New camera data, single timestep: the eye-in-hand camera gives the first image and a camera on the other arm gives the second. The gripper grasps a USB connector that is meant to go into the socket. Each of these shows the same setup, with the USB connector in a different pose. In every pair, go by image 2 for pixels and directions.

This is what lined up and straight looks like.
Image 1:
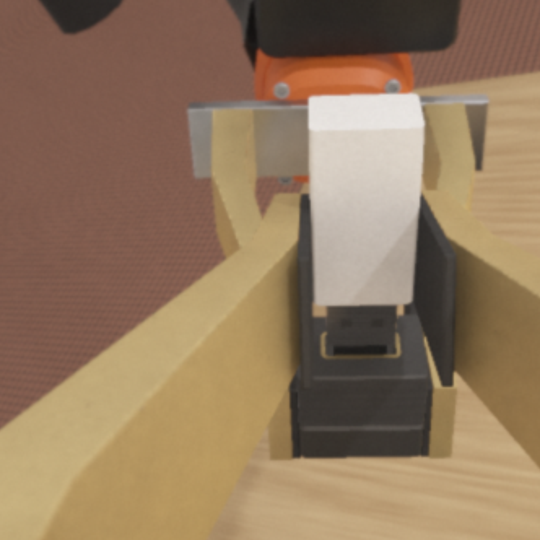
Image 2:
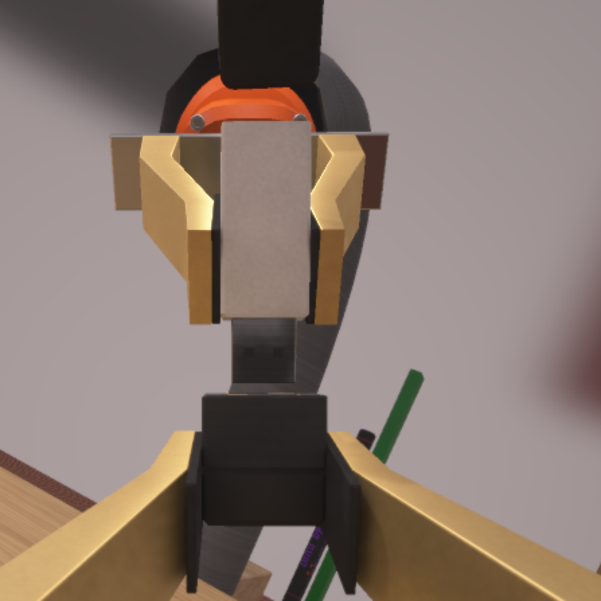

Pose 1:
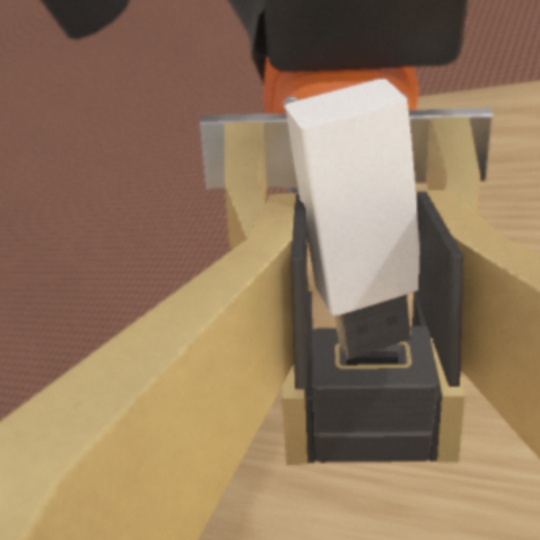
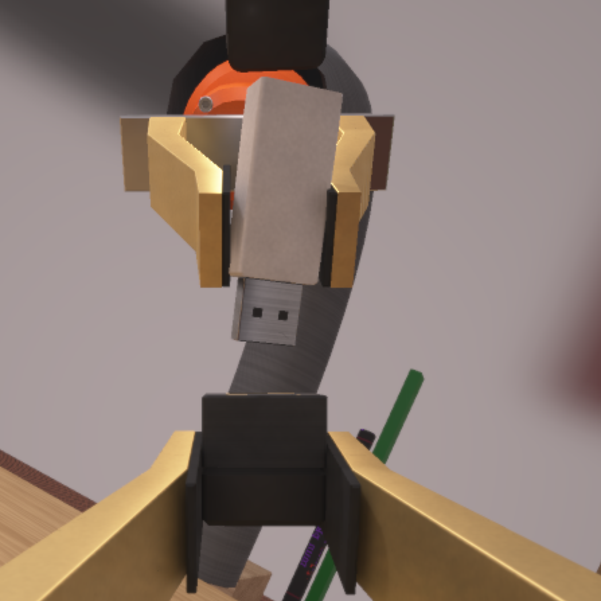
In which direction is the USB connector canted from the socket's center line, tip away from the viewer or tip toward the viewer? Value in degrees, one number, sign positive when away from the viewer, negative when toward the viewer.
5
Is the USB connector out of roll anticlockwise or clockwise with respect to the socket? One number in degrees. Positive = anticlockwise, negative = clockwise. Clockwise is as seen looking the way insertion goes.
17
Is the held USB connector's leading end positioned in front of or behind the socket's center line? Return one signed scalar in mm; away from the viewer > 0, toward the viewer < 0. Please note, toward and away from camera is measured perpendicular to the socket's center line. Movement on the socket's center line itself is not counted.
6.0
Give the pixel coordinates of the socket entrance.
(262, 394)
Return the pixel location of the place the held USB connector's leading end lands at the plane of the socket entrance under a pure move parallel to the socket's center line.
(262, 393)

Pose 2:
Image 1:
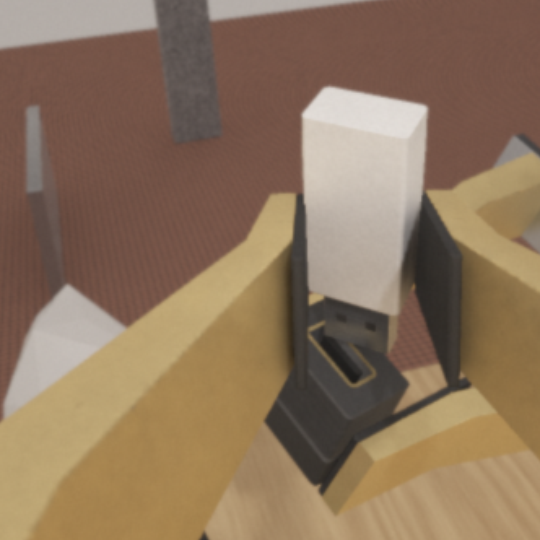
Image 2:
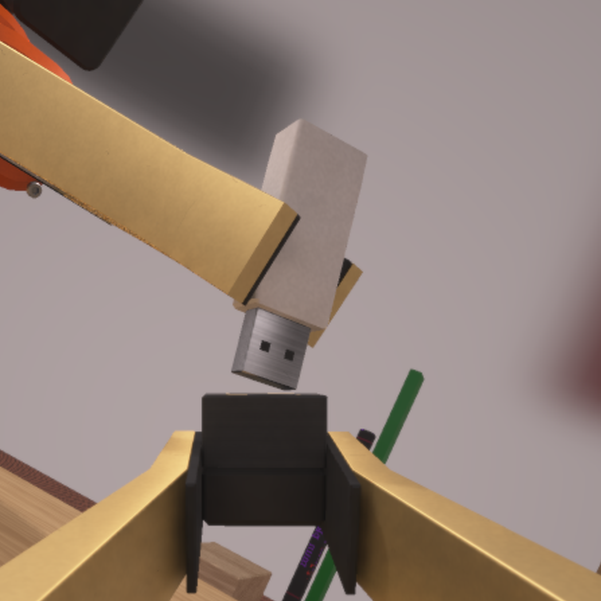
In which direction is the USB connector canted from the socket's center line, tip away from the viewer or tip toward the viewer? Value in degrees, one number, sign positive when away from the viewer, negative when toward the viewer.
-10
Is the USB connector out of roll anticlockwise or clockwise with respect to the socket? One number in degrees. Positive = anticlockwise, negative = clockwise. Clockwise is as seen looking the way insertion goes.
27
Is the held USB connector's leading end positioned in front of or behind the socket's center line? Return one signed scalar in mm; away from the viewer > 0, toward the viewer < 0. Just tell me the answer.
-3.8
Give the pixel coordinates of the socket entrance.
(262, 394)
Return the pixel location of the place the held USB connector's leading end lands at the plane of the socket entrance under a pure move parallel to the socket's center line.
(263, 394)

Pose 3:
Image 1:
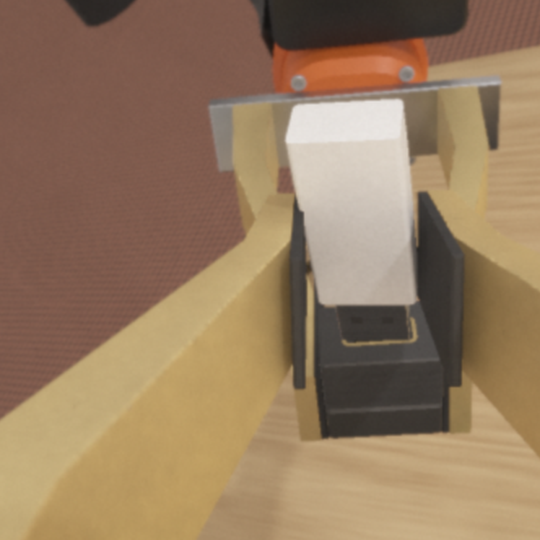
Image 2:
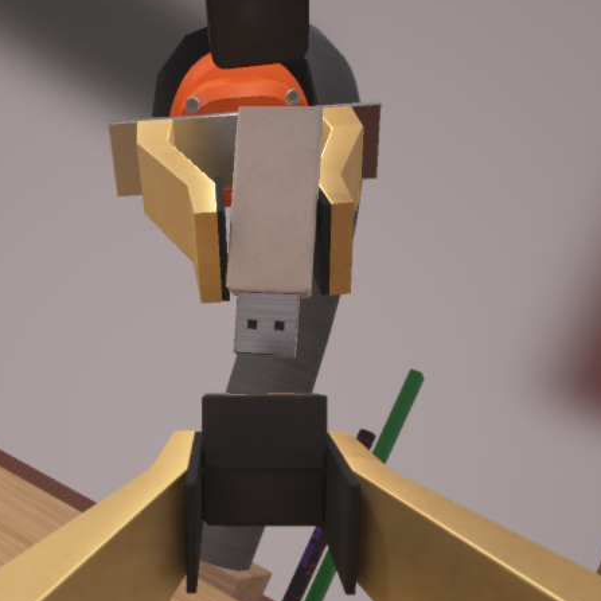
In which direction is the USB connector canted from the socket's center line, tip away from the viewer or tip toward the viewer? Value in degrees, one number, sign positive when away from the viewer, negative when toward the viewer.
-2
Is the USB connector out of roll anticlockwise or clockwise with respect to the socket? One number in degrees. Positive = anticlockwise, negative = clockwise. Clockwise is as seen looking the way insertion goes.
-8
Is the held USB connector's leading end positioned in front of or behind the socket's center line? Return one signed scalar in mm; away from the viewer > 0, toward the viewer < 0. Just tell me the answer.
6.7
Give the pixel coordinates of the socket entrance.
(262, 394)
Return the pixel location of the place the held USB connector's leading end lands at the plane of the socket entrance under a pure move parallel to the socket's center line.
(264, 393)

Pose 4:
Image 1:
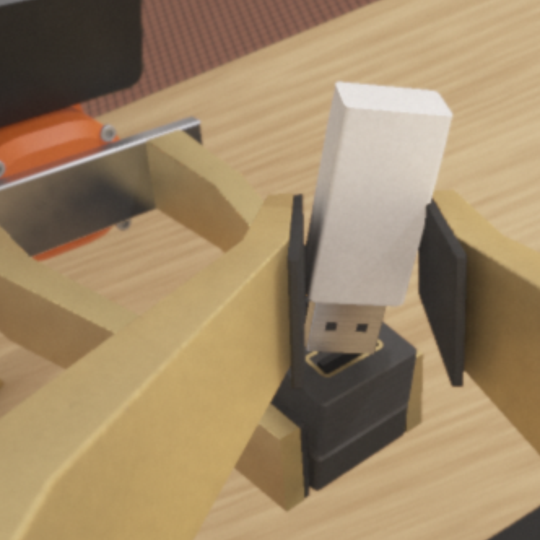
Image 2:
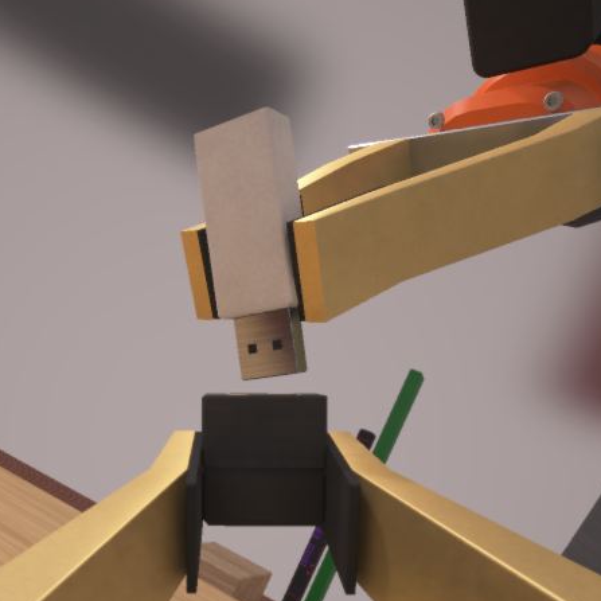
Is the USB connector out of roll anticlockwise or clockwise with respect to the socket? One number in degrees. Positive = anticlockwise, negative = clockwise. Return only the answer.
-32
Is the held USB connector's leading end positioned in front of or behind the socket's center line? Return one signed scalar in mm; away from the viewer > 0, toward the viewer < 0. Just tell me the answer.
0.7
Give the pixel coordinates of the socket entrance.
(262, 394)
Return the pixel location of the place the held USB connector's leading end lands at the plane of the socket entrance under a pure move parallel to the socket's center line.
(274, 394)

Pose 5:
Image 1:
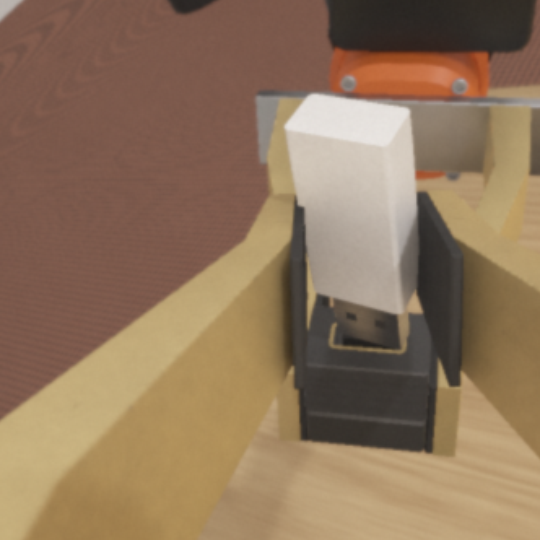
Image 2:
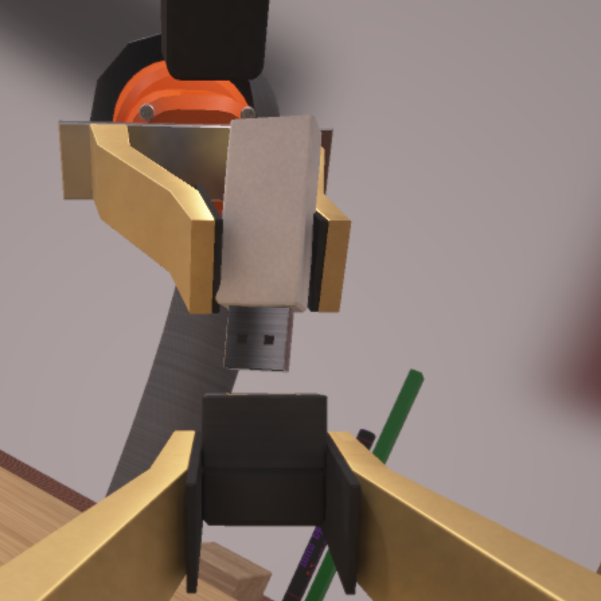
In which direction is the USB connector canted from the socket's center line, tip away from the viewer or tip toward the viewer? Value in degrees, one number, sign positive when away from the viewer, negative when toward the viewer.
-3
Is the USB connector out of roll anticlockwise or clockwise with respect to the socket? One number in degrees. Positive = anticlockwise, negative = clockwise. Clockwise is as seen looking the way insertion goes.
-18
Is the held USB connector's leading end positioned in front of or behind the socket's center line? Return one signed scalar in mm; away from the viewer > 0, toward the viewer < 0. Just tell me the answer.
2.7
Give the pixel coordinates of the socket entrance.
(262, 394)
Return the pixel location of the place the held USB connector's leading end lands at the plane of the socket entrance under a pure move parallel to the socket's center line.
(255, 393)
